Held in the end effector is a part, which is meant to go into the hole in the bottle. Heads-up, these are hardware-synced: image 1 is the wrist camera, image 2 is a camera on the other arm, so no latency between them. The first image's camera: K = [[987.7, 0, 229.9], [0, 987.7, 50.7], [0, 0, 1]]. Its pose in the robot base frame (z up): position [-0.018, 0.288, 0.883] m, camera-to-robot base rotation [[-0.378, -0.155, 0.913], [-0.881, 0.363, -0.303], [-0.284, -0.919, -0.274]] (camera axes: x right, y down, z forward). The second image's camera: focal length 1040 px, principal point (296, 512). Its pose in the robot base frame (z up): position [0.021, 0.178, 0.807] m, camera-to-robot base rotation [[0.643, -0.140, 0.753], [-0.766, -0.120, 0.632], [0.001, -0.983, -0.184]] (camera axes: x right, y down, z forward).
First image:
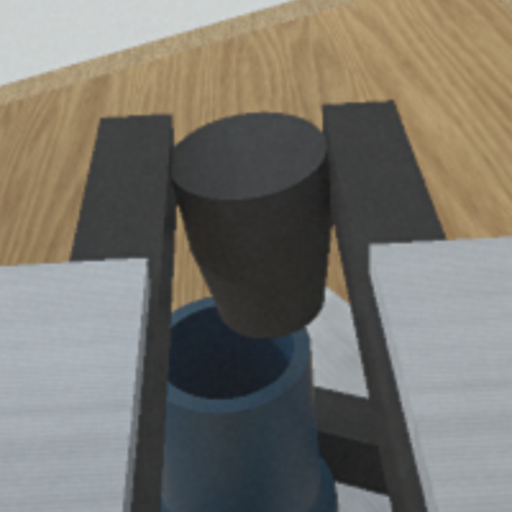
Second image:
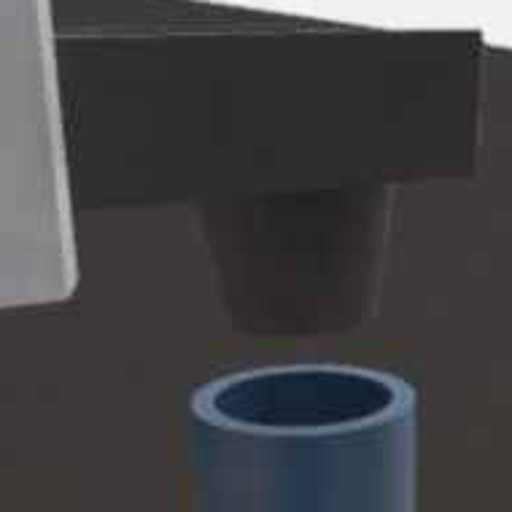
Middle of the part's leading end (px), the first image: (271, 301)
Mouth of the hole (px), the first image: (225, 348)
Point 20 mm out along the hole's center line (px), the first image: (213, 244)
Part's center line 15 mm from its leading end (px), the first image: (258, 219)
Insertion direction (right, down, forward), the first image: [0.09, 0.91, 0.41]
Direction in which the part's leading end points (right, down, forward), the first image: [0.15, 0.89, 0.43]
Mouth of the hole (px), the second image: (302, 396)
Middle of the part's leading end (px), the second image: (303, 320)
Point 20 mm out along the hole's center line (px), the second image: (296, 227)
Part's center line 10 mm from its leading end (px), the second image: (295, 226)
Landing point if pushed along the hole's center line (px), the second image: (306, 420)
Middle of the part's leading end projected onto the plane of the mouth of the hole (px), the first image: (277, 360)
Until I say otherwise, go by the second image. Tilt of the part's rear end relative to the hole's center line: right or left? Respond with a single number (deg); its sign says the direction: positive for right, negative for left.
-3
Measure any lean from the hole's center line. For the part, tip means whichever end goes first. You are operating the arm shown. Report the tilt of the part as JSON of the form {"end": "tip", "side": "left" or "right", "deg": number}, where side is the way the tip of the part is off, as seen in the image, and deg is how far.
{"end": "tip", "side": "right", "deg": 3}
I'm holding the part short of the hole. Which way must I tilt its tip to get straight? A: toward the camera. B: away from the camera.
B
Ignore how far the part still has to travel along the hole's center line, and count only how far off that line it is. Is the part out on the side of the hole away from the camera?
No
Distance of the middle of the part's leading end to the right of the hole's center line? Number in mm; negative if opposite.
0
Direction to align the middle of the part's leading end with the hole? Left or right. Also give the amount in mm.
0 mm
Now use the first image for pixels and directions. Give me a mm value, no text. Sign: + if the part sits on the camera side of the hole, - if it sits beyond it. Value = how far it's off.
4
